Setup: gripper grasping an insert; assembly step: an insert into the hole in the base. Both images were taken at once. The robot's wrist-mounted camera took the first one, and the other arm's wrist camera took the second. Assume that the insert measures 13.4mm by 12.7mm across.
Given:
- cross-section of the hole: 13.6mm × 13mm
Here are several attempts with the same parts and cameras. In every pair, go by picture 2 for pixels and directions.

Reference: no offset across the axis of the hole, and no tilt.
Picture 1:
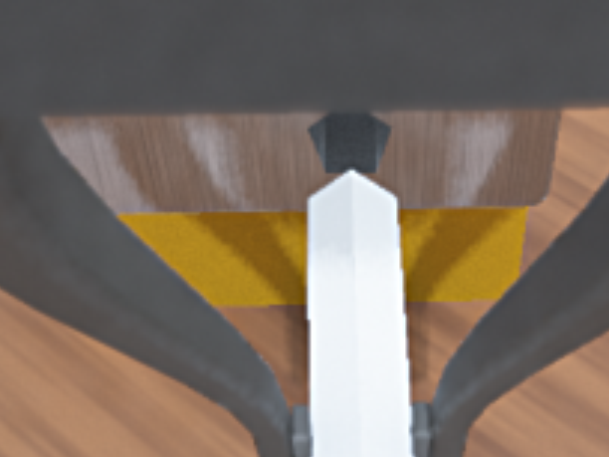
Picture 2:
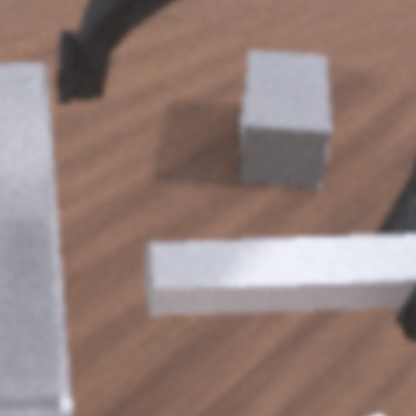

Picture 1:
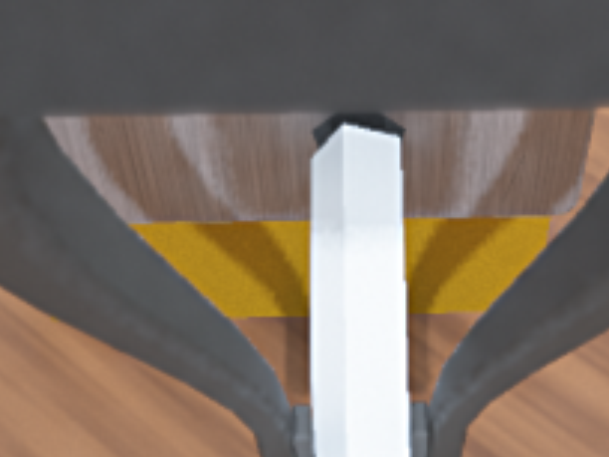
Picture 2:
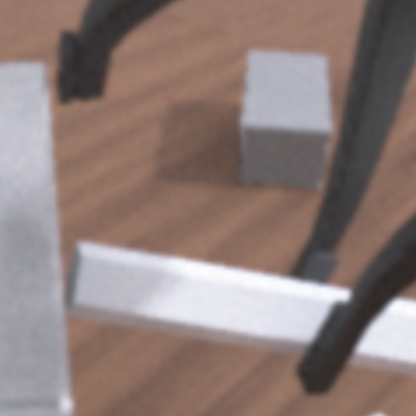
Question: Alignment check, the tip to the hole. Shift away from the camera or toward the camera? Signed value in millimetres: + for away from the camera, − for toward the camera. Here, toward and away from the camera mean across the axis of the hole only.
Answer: -0.1
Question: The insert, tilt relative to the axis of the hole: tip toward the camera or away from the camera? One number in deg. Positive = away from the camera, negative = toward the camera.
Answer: -7
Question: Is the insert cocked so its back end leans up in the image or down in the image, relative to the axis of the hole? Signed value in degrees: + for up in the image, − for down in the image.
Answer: -12
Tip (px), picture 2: [72, 278]
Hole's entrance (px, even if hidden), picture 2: [54, 279]

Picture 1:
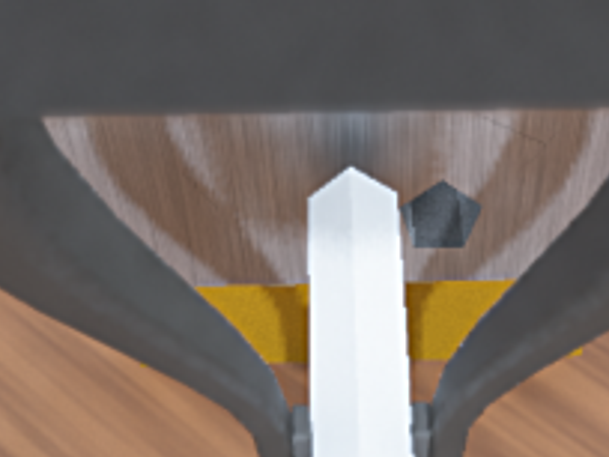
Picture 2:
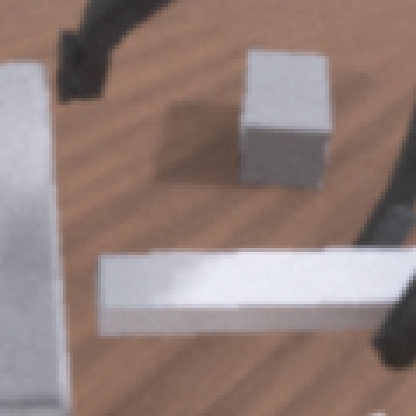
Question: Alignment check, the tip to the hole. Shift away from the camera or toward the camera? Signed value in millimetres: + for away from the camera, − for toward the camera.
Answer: 15.9
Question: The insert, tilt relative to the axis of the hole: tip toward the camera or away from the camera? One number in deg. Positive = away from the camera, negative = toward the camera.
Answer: 0
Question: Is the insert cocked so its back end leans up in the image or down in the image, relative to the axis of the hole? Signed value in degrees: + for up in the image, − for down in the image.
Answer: -1
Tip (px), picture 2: [99, 291]
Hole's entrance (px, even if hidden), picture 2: [54, 279]

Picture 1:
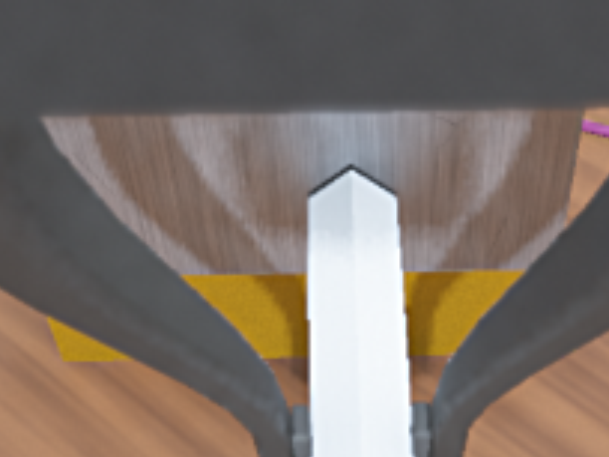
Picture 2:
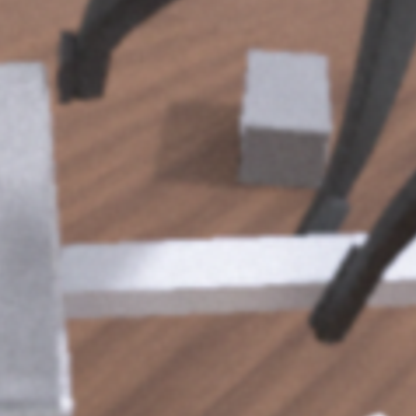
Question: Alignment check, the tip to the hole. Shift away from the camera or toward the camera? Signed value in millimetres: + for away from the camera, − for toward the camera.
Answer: -0.1
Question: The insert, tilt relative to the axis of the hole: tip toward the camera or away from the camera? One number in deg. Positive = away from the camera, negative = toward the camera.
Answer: 0
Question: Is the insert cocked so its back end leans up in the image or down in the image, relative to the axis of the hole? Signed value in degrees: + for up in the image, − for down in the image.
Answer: 0
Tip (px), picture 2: [60, 279]
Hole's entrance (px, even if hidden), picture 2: [54, 279]

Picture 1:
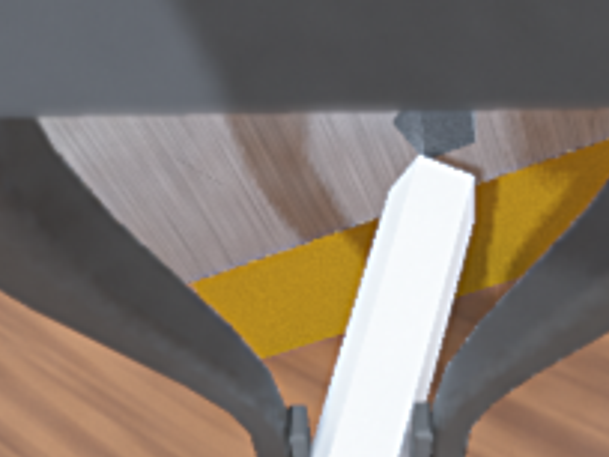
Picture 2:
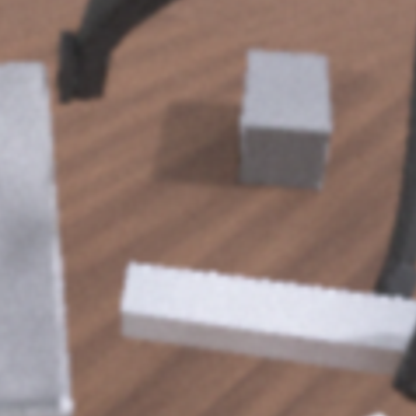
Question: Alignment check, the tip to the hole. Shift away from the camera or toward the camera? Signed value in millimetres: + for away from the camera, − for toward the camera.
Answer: 0.1
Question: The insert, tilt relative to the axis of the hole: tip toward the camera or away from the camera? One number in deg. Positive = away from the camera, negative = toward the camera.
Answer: 13
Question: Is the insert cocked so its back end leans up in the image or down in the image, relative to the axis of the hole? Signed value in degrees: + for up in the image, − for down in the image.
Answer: -10
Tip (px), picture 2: [128, 296]
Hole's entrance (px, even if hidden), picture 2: [54, 279]

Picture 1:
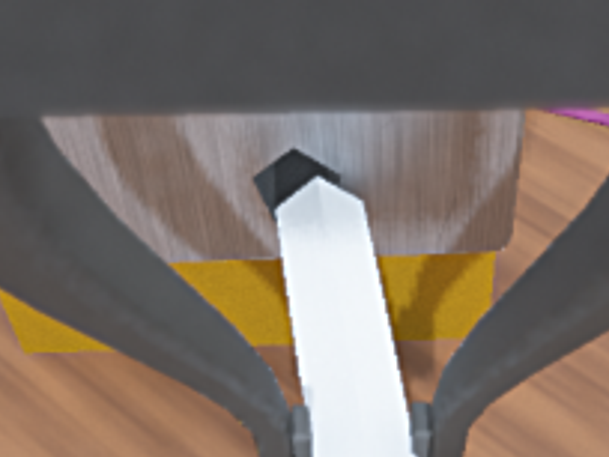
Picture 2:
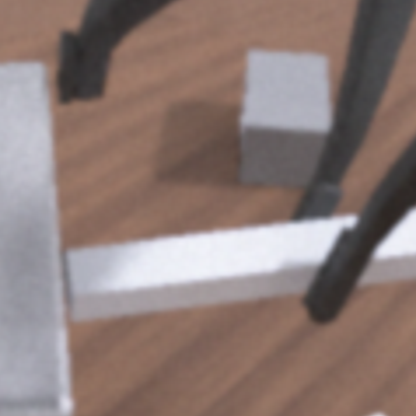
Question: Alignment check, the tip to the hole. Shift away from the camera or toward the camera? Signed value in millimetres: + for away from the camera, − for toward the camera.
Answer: -4.4
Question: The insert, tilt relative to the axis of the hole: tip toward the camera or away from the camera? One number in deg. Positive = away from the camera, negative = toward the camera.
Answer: -4
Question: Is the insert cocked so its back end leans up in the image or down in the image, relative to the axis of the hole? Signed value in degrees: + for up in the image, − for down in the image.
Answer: 5
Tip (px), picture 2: [67, 283]
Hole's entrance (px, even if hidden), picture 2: [54, 279]
